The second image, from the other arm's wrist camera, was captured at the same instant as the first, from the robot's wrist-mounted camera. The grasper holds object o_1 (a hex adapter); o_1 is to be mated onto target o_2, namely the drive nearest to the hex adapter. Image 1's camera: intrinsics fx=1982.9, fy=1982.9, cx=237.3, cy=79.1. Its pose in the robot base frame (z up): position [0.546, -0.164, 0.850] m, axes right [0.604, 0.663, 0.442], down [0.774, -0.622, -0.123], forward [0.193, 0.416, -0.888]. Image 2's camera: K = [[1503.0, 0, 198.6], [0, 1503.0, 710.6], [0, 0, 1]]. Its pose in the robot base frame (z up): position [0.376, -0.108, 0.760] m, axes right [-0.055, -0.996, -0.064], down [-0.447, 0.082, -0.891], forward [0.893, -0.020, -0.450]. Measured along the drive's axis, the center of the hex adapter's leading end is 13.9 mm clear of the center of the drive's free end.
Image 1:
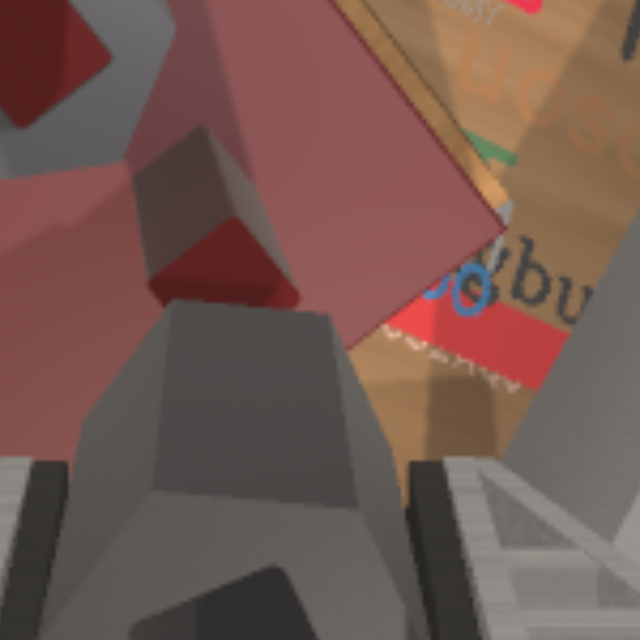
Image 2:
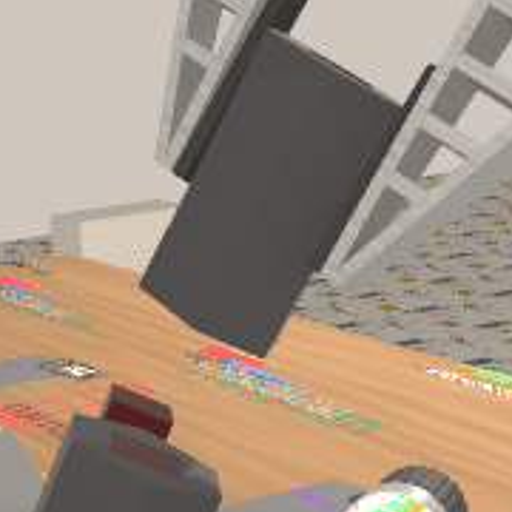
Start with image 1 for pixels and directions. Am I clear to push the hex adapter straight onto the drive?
Not yet. Swing the hex adapter's rear end 5° to the right, pivoting on its leading end. Roll it 13° anticlockwise, as seen from its rear end. Move the hex adapter 1.9 mm to the right and 6.9 mm nearer to the camera. Then push it straight on.
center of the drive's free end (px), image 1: (224, 291)
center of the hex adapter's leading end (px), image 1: (237, 433)
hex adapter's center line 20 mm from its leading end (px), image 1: (237, 541)
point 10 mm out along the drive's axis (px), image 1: (235, 328)
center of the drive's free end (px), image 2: (142, 403)
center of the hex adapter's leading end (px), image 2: (207, 317)
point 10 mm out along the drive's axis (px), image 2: (169, 339)
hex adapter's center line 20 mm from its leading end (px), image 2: (274, 189)
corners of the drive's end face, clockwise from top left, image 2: (111, 382), (171, 406), (173, 424), (112, 399)
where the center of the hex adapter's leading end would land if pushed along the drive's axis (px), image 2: (169, 404)
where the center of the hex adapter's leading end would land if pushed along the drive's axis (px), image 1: (223, 374)
